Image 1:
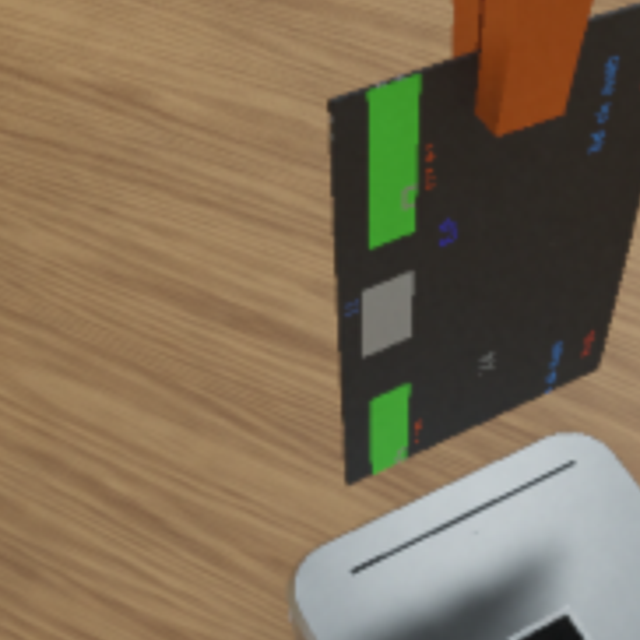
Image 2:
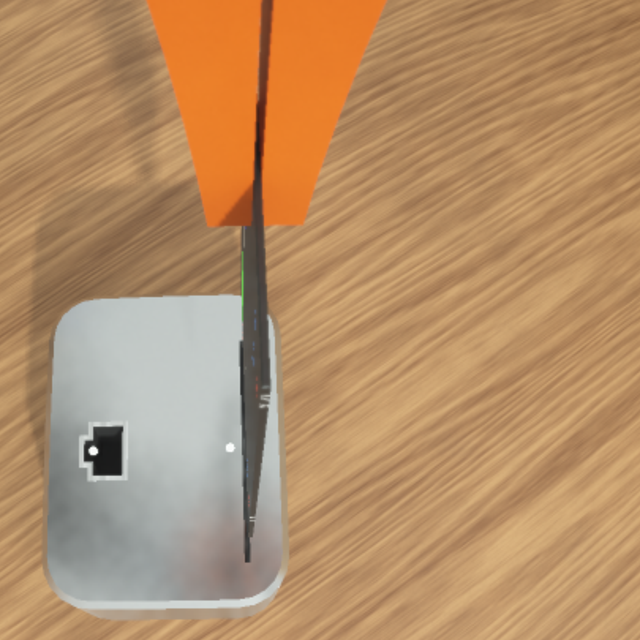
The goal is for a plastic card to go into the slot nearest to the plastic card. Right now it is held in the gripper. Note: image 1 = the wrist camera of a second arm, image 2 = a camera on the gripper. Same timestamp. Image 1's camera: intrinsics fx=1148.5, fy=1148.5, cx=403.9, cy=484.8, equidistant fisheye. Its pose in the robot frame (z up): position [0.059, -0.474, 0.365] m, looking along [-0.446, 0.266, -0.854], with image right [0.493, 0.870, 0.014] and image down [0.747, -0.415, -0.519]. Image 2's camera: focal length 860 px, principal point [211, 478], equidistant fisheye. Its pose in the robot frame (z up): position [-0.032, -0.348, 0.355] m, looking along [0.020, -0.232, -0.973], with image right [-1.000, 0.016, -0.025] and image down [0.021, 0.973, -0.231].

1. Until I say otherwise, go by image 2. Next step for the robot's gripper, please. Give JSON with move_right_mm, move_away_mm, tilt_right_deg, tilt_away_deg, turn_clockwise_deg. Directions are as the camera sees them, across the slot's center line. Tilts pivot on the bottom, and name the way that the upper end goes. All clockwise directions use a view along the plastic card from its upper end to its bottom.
{"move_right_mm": 0.0, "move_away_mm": -0.1, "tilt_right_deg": 0, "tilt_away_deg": 0, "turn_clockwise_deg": 0}
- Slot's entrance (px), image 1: [466, 515]
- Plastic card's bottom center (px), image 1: [477, 424]
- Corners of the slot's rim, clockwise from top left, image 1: [353, 568], [569, 461], [572, 466], [356, 573]
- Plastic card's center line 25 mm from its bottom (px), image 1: [488, 338]
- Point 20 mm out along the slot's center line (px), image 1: [472, 463]
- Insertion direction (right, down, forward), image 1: [-0.01, 0.52, 0.85]
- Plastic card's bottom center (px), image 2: [246, 402]
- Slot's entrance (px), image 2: [244, 447]
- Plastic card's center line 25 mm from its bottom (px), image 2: [248, 356]
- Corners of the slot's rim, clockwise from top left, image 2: [239, 344], [244, 344], [250, 558], [244, 558]
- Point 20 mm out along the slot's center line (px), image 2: [245, 422]
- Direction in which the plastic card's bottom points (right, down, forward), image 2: [0.03, 0.23, 0.97]
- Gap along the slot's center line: 34 mm
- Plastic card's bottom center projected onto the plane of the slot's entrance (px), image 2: [244, 447]
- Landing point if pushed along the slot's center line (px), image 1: [466, 515]
